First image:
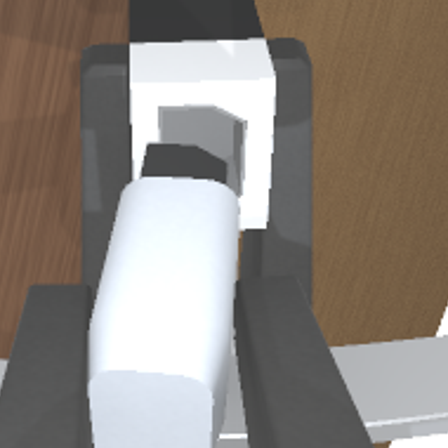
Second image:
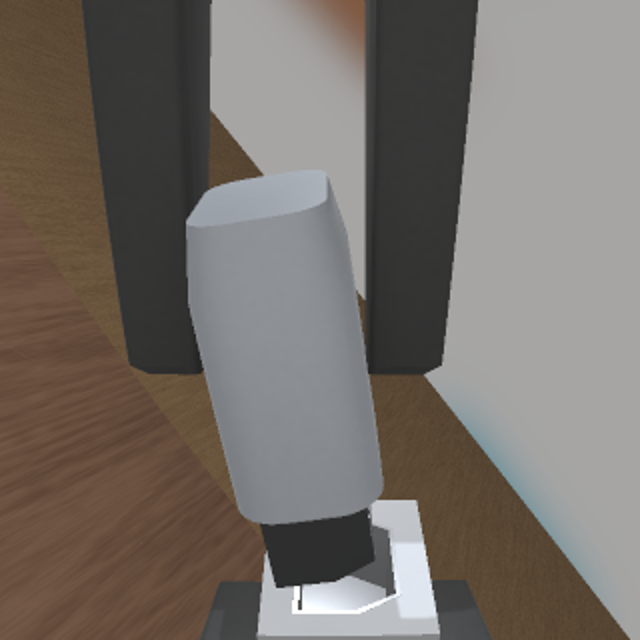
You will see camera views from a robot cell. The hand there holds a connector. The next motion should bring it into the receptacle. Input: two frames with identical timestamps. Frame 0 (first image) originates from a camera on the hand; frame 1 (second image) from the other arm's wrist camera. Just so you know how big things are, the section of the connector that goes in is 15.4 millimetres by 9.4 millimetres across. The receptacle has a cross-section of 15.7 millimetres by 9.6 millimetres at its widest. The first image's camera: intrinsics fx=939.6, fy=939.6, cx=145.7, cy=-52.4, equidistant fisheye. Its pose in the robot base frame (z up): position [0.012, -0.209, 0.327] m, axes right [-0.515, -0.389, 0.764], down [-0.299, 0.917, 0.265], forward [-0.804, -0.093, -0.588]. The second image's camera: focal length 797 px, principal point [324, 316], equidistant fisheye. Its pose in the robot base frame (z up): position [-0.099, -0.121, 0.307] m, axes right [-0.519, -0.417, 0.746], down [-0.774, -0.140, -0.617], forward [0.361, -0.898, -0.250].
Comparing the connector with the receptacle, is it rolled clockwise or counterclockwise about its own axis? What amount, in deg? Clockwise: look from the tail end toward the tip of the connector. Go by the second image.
0 degrees
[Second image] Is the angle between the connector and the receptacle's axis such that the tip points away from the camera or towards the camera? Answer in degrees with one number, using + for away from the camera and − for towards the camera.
1
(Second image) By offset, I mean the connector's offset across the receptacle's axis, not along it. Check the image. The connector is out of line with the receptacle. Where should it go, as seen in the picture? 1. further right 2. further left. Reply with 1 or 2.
1
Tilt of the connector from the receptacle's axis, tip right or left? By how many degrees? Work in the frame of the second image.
right, 9 degrees
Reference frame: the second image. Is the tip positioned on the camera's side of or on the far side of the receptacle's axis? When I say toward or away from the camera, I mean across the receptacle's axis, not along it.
camera's side
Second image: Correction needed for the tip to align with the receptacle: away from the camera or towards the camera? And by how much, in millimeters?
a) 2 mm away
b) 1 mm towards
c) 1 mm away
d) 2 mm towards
a
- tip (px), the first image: [187, 194]
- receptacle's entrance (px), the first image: [202, 161]
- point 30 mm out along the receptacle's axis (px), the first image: [225, 342]
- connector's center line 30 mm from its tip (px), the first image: [157, 389]
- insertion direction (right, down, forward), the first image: [-0.03, -0.41, 0.91]
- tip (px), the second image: [326, 535]
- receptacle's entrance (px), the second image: [346, 561]
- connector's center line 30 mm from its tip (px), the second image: [270, 248]
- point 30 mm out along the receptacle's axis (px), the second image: [350, 288]
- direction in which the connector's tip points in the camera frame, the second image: [0.16, 0.92, 0.36]
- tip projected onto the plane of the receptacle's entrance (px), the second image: [326, 570]
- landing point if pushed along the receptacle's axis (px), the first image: [185, 171]
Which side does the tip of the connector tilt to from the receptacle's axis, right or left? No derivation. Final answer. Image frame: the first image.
right
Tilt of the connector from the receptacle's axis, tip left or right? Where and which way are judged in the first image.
right
